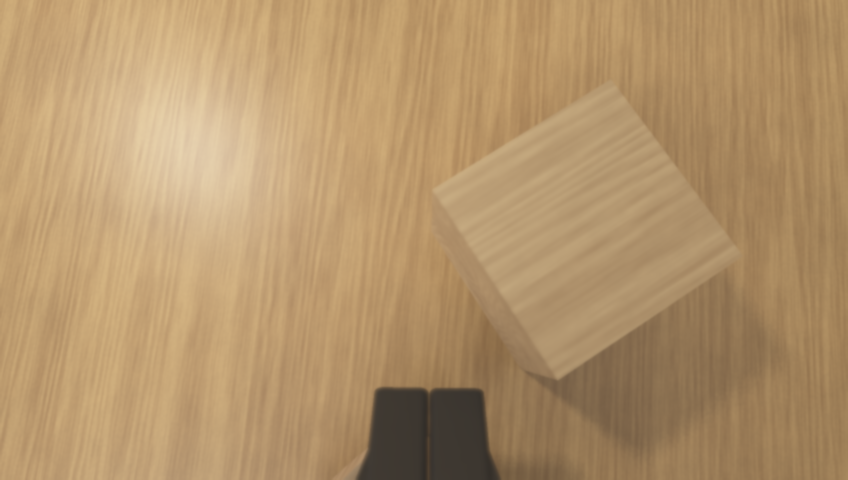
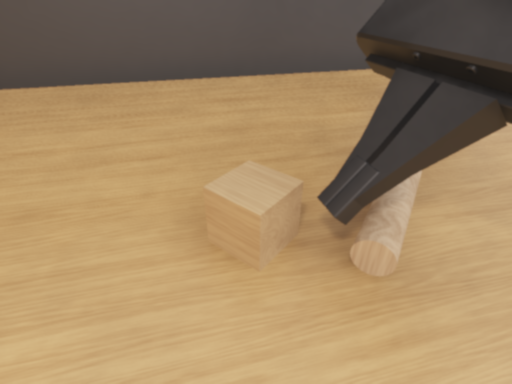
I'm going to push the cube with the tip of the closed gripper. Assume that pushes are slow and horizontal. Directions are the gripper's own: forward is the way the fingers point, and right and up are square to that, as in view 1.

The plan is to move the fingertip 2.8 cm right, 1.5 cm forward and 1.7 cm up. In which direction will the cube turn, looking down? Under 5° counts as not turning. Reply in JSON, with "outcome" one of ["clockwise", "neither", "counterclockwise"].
{"outcome": "counterclockwise"}

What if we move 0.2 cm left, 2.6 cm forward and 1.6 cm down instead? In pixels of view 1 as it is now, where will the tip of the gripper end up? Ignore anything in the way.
(420, 371)

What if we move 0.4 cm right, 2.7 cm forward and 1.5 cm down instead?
(445, 368)
